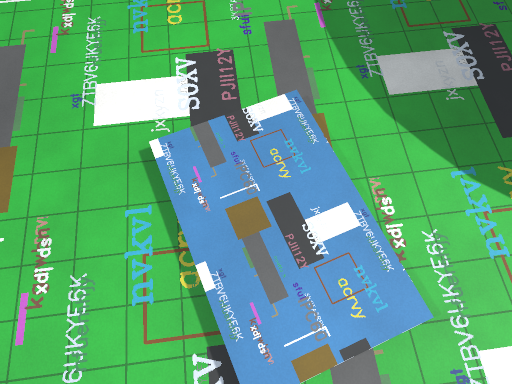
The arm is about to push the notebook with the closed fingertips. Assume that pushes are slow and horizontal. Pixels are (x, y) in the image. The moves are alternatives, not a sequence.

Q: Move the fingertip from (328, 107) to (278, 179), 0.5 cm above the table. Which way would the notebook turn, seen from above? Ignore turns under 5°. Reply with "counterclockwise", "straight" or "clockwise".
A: counterclockwise

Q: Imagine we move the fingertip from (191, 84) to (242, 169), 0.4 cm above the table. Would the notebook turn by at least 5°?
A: No

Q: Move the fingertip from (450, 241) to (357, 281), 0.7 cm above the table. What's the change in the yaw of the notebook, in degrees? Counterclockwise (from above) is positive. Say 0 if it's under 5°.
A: -18

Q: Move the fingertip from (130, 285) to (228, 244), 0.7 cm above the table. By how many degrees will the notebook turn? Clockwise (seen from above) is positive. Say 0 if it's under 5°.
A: 0

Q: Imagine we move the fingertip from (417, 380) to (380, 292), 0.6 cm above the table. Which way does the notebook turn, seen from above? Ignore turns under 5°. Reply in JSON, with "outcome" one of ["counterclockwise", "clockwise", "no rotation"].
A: {"outcome": "counterclockwise"}

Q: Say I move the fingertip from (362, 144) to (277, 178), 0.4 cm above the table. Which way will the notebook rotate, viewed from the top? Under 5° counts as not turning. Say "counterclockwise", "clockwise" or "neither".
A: counterclockwise
